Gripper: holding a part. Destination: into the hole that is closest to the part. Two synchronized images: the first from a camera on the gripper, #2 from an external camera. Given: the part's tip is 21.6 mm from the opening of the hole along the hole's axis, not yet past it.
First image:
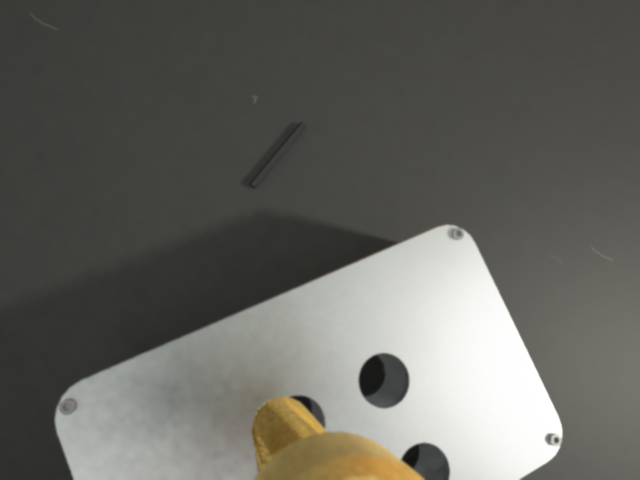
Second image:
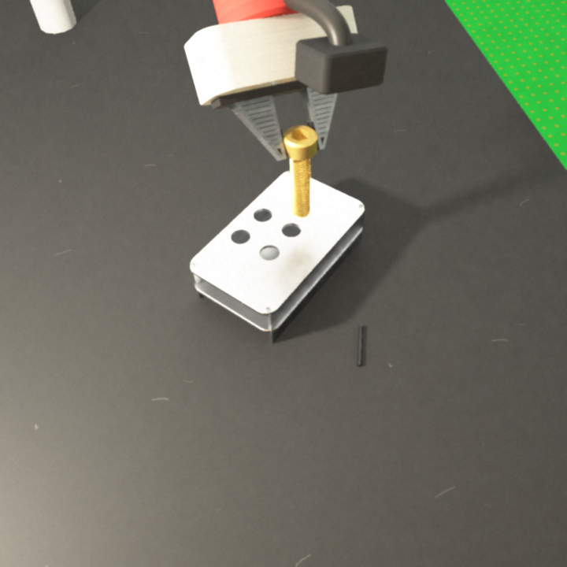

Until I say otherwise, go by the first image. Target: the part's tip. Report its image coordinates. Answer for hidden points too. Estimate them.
(281, 426)
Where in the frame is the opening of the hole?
(297, 424)
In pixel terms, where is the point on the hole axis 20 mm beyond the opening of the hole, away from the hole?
(307, 439)
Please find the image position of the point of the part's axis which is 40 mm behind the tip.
(303, 473)
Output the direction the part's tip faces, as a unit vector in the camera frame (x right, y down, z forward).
[-0.18, 0.19, 0.97]
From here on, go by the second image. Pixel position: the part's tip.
(300, 211)
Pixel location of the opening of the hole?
(291, 230)
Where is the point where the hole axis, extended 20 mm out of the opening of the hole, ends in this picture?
(290, 213)
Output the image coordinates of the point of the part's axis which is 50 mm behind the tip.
(300, 165)
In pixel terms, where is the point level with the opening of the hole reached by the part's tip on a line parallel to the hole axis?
(301, 229)
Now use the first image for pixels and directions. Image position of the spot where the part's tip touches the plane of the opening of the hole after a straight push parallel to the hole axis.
(274, 412)
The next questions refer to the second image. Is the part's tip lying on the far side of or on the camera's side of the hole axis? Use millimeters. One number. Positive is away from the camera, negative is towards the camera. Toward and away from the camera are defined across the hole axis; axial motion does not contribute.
0.3
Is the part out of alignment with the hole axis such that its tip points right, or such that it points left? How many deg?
0 degrees
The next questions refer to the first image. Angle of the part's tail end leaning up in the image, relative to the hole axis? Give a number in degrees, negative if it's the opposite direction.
0
